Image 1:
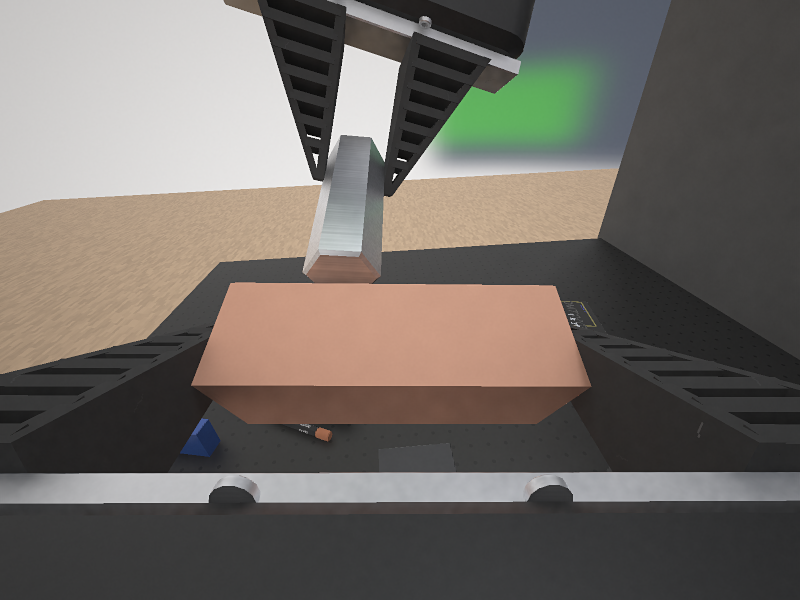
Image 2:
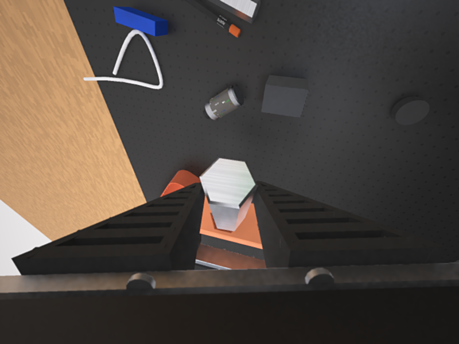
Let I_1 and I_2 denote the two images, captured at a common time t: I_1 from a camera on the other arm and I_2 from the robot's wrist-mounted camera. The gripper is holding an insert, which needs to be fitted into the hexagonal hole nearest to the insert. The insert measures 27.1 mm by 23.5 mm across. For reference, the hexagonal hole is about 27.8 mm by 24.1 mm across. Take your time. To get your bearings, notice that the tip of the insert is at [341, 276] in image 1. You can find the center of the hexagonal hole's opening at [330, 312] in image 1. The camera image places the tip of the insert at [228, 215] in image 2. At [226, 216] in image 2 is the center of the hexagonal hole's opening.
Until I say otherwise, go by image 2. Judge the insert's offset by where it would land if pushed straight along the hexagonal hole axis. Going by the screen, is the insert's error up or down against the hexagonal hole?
The error is down on the screen.
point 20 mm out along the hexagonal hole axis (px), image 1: [337, 266]
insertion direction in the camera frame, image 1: [0.00, 0.82, -0.57]
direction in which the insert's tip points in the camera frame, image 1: [0.01, 0.82, -0.58]
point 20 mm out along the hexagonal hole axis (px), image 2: [225, 211]
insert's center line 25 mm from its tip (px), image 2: [228, 207]
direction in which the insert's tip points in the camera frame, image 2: [-0.01, 0.43, 0.90]
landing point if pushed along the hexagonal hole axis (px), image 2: [228, 218]
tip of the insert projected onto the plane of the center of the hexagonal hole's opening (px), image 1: [337, 310]

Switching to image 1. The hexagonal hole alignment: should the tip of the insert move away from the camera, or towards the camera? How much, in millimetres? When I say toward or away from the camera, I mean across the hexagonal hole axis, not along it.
1.9 mm away
